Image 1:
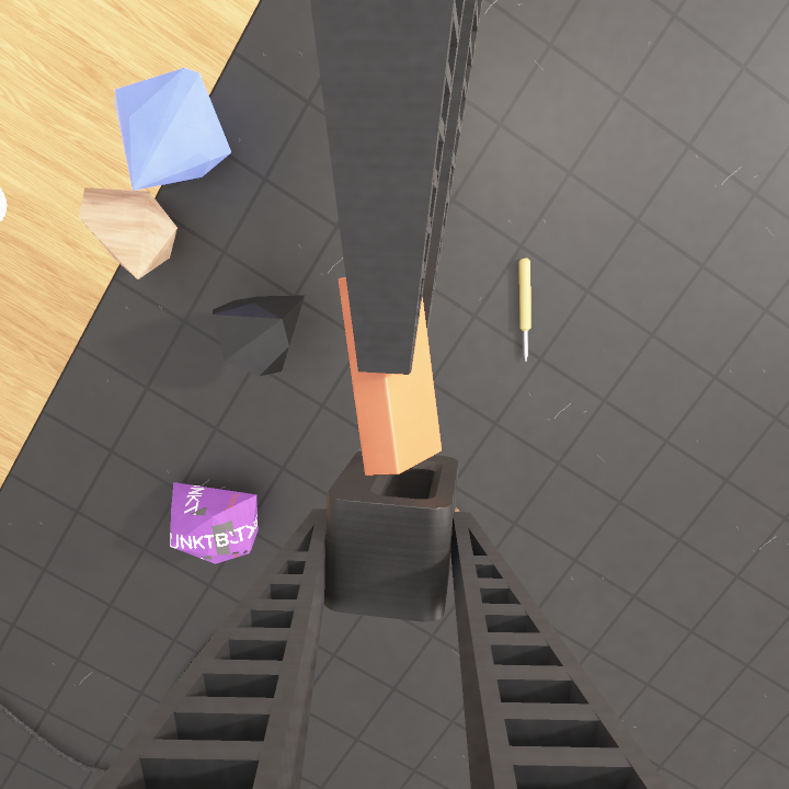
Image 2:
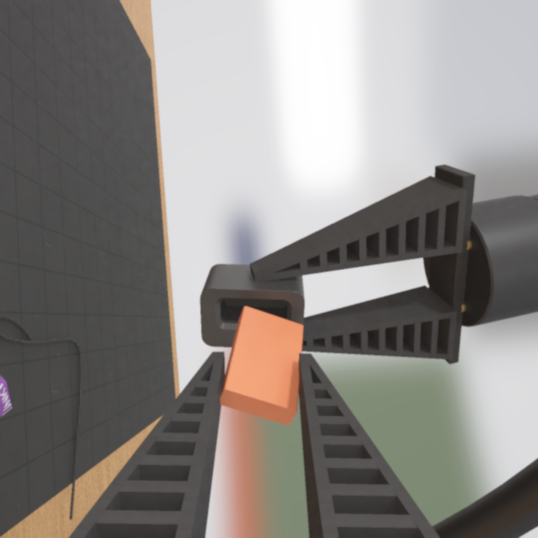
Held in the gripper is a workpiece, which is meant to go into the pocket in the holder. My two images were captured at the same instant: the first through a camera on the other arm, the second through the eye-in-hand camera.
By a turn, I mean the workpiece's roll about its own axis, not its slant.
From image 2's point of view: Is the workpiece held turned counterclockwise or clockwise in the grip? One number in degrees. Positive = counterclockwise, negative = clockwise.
-17
